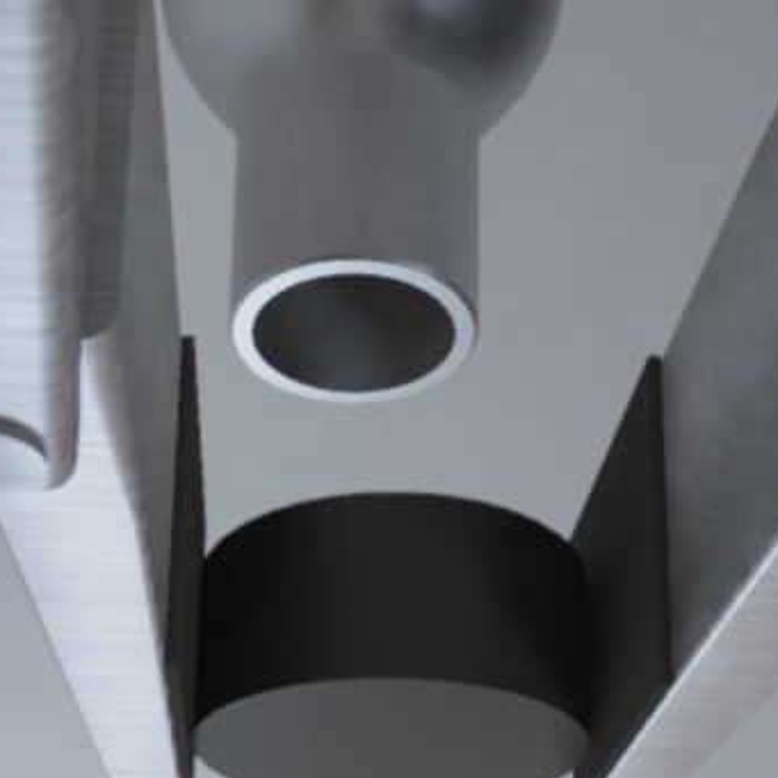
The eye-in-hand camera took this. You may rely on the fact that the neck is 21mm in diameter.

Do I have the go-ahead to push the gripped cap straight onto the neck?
Not yet. Shift the gripped cap 3 mm to the left and 11 mm away from the viewer. Then push it straight on.

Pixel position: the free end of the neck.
x=353, y=336

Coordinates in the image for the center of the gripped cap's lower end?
x=391, y=582

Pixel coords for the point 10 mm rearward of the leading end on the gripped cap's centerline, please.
x=389, y=713

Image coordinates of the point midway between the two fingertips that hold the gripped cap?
x=385, y=665

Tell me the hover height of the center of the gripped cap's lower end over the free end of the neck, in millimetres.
28 mm

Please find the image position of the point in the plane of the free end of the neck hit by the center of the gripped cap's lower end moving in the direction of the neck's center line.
x=396, y=249

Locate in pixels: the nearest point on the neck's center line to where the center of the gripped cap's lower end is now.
x=346, y=644

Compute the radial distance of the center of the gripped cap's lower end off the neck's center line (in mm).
12 mm
